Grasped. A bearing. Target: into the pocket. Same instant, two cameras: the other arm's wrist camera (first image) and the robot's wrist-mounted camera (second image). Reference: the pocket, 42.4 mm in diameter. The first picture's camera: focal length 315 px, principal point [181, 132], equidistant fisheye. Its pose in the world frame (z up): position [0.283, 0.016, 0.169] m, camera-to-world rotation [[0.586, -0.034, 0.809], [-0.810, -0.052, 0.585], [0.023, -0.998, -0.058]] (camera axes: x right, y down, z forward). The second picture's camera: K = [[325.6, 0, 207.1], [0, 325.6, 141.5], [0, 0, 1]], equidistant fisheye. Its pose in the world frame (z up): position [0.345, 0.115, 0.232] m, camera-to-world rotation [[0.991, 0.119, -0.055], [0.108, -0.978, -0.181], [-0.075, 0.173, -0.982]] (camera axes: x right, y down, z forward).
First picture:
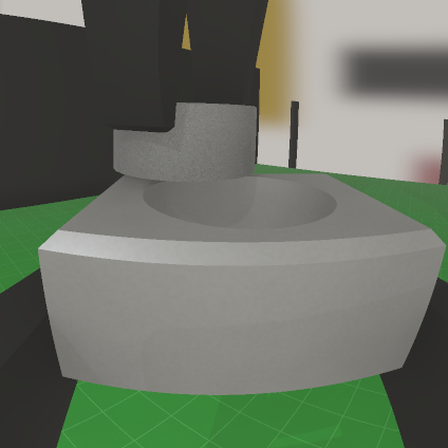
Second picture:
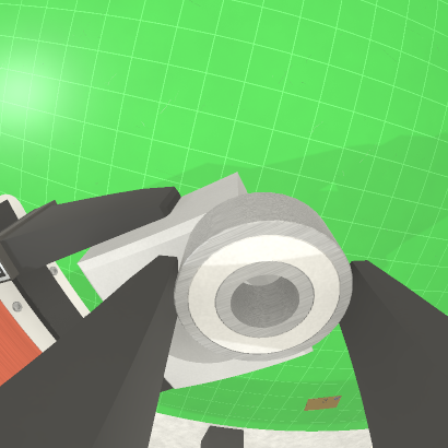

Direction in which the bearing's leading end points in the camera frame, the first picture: [-0.02, 1.00, 0.05]
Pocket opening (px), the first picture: [240, 194]
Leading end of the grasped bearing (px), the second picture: [259, 262]
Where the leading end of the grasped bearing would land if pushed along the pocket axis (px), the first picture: [183, 171]
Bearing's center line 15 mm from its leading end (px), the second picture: [264, 294]
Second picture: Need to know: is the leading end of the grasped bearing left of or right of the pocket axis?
Right
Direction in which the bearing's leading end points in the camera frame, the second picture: [0.07, -0.17, 0.98]
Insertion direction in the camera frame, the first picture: [-0.02, 1.00, 0.06]
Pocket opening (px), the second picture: [200, 320]
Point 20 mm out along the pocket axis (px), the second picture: [193, 367]
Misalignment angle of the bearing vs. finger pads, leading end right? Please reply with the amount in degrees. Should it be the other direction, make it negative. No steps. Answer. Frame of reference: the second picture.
0
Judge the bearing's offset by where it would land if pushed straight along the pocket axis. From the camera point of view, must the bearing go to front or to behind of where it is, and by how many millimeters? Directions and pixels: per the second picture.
To behind, 24 mm
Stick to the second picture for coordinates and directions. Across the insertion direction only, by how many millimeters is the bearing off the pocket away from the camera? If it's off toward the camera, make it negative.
-24 mm
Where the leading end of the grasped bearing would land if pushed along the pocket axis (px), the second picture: [259, 260]
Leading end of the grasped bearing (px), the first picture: [184, 167]
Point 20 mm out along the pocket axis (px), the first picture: [244, 102]
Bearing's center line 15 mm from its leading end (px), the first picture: [185, 116]
